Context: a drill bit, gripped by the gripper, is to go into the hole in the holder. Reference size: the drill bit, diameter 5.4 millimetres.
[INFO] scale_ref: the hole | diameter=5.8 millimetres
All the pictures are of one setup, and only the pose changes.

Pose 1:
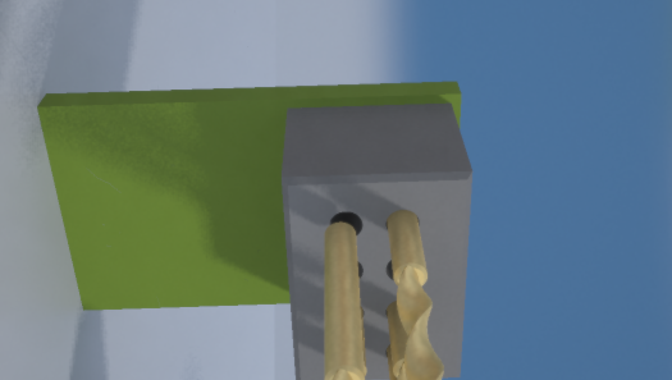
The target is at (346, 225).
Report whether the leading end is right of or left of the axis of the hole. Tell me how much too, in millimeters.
1.0 mm left
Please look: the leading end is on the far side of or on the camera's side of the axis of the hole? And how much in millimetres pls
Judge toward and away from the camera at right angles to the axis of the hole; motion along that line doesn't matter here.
0.8 mm to the camera's side
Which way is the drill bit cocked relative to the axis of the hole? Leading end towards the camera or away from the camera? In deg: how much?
0.0°
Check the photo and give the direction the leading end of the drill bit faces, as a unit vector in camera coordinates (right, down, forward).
[-0.02, -0.48, 0.88]

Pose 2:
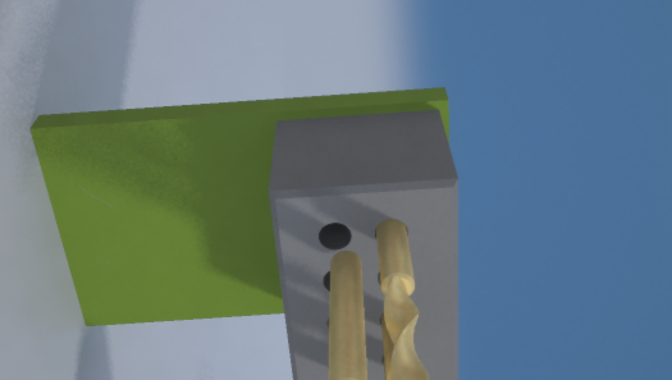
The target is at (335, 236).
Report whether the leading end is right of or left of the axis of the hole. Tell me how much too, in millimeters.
1.7 mm right
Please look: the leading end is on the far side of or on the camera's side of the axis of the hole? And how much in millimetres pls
2.9 mm to the far side
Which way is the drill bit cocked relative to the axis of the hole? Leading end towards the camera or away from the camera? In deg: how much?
5.9° away
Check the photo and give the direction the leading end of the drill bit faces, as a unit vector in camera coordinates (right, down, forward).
[-0.01, -0.39, 0.92]

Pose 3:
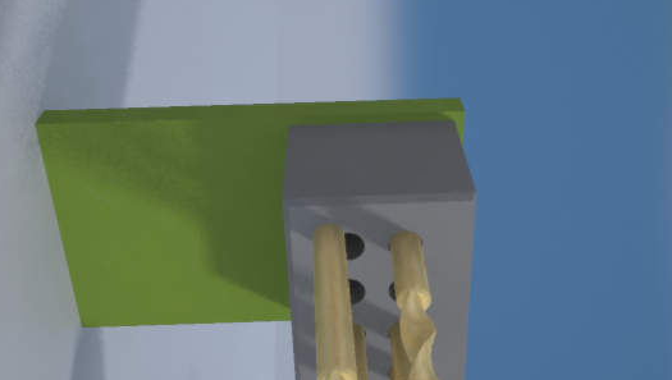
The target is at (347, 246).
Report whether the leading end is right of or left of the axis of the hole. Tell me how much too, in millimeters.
3.3 mm left
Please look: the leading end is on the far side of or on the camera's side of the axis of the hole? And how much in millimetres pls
2.7 mm to the camera's side
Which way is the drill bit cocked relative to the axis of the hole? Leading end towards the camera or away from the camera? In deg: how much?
0.2° away
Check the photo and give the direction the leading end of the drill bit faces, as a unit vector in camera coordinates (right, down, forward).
[-0.05, -0.48, 0.88]

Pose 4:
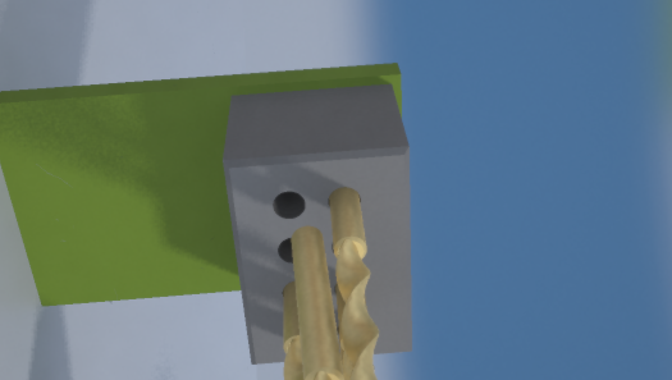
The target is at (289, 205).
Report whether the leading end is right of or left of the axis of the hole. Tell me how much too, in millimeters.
2.9 mm right
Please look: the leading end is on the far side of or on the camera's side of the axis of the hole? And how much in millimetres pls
1.1 mm to the far side
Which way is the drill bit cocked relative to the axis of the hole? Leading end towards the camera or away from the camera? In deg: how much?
0.3° away
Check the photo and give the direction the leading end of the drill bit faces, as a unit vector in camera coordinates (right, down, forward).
[-0.11, -0.47, 0.87]

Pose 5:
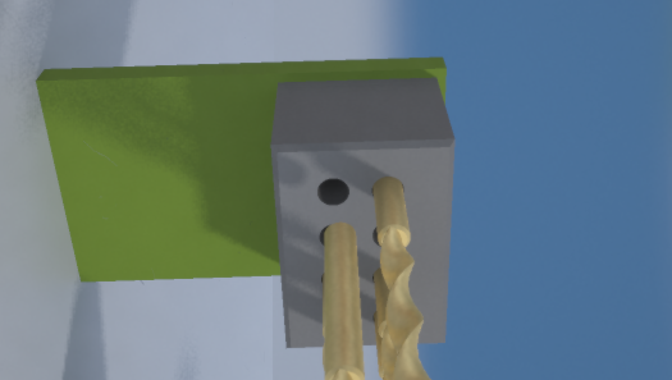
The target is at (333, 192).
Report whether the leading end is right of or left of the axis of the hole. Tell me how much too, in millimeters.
1.0 mm right
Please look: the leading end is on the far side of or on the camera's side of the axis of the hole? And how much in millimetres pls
1.5 mm to the far side
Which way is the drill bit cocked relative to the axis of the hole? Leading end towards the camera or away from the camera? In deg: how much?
0.0°
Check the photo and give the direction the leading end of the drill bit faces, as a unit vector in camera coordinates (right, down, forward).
[-0.02, -0.48, 0.88]

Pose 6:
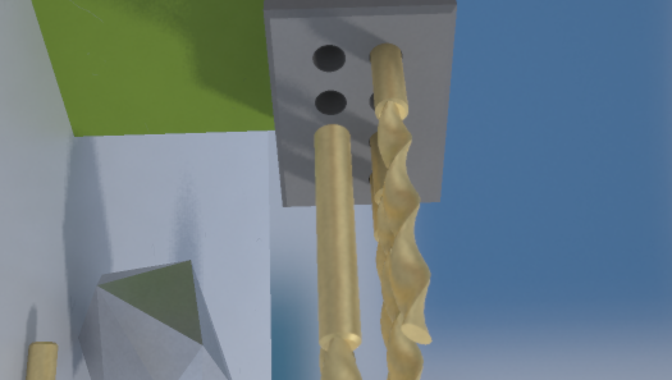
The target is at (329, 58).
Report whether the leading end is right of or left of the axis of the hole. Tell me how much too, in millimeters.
0.2 mm right
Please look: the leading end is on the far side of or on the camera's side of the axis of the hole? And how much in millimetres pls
2.5 mm to the camera's side
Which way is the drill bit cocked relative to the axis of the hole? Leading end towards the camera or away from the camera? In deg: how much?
9.4° towards
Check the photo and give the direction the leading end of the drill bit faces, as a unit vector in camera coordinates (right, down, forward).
[-0.04, -0.78, 0.63]

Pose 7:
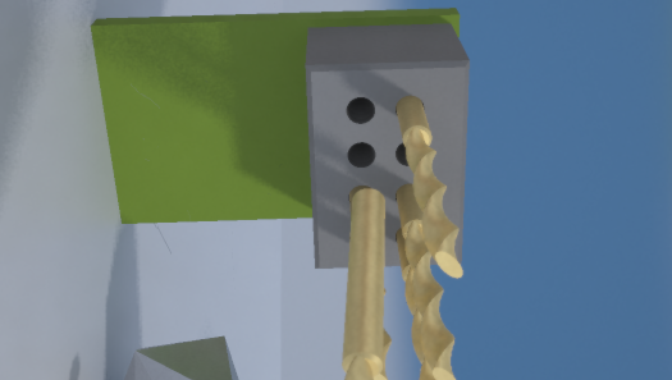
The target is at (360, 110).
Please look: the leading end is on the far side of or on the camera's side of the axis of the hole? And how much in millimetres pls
2.2 mm to the far side
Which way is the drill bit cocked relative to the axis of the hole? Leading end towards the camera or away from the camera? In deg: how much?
11.4° towards
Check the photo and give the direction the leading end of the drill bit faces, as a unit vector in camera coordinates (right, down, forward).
[0.05, -0.59, 0.81]

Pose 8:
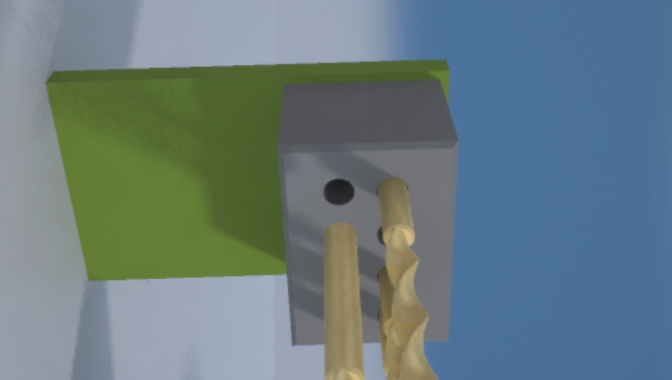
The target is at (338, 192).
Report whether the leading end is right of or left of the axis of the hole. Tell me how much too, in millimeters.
0.0 mm
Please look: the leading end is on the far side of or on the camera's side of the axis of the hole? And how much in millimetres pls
0.0 mm
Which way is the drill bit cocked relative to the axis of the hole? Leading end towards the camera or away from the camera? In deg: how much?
0.0°
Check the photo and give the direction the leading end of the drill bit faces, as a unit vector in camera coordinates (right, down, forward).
[-0.02, -0.48, 0.88]
